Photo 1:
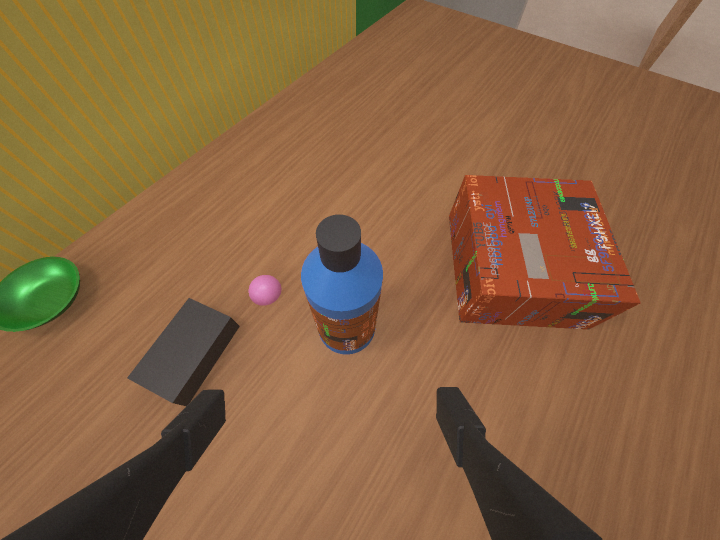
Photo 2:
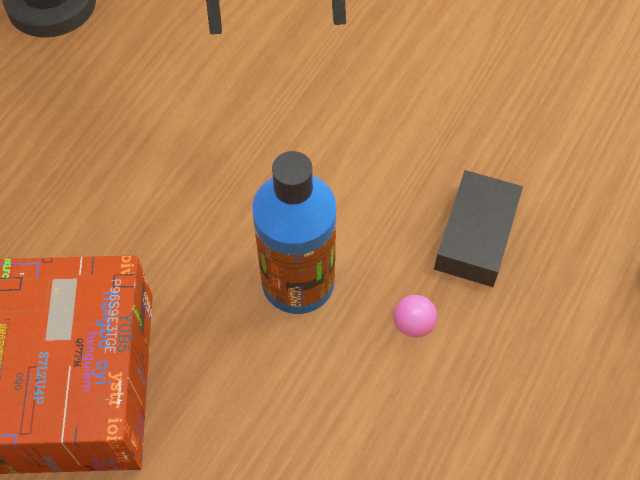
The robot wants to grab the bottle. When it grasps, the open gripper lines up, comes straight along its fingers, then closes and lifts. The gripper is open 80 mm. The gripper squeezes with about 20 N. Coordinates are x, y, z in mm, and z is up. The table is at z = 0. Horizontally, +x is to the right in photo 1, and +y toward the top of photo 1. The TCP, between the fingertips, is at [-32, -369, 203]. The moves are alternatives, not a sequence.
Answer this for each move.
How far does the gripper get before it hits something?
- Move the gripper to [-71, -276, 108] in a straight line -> About 111 mm
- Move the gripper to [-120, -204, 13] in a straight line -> About 112 mm
